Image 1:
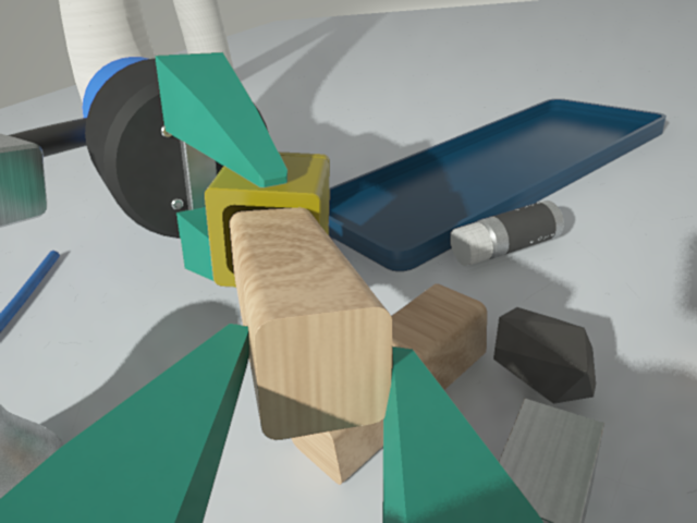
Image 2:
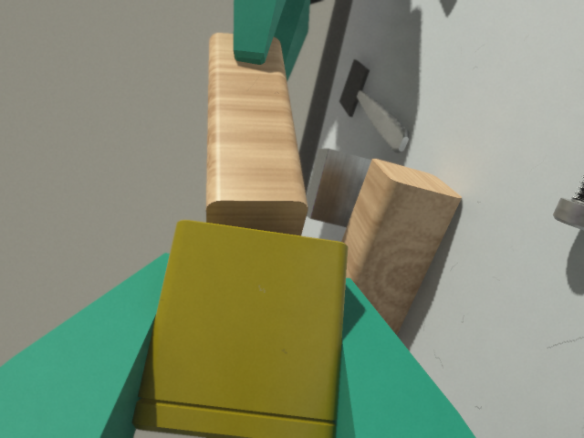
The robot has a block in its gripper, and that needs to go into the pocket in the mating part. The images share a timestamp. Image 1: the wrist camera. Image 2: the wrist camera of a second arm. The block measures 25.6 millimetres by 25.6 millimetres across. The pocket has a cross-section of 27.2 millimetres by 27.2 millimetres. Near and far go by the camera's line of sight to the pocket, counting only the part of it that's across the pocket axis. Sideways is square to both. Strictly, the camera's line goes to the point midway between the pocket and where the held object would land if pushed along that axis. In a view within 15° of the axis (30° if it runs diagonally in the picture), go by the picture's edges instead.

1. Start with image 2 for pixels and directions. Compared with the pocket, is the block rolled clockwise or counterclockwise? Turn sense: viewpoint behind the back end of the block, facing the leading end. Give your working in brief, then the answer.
Across its leading end, its midline runs from (206, 232) to (302, 231)
Matched to the pocket, that would run from (206, 233) to (302, 231)
So it's rolled about 2° counterclockwise
Final answer: counterclockwise
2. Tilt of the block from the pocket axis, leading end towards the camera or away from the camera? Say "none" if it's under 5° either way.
towards
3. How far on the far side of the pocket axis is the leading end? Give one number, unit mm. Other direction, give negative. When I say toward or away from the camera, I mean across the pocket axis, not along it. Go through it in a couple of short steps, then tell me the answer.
Image 2: leading end at (255, 232), pocket at (260, 254)
Image 1: leading end at (273, 248), pocket at (264, 243)
Let g be the gap along the axis, d the offset away from image 2's camera, and s the offset to the right in image 2
s ≈ -2.2 mm
In image 2 it looks 5.8 mm out along the axis: 0.96 g - 0.28 d = 5.8
In image 1 it looks 3.3 mm across the axis (right is positive): 0.93 d + 0.37 s = 3.3
Solving: g = 7.3 mm, d = 4.4 mm
Final answer: 4.4
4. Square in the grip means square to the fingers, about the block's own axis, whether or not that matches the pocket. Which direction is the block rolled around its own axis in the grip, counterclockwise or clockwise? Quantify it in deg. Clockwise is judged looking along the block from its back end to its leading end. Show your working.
Across its leading end, its midline runs from (206, 232) to (302, 231)
Square in the fingers, that would run from (207, 236) to (303, 227)
So it's rolled about 9° counterclockwise
Final answer: counterclockwise, 9°
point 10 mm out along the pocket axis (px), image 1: (258, 257)
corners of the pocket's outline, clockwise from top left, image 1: (220, 203), (304, 208), (304, 279), (227, 275)
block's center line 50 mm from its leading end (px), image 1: (301, 314)
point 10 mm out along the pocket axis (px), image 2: (265, 218)
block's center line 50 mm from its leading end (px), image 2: (247, 112)
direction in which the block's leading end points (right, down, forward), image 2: [0.10, 0.79, -0.61]
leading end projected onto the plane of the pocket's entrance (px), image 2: (251, 258)
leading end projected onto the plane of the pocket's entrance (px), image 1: (277, 238)
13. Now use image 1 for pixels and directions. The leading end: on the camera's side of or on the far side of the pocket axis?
camera's side
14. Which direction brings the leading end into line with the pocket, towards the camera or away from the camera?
away
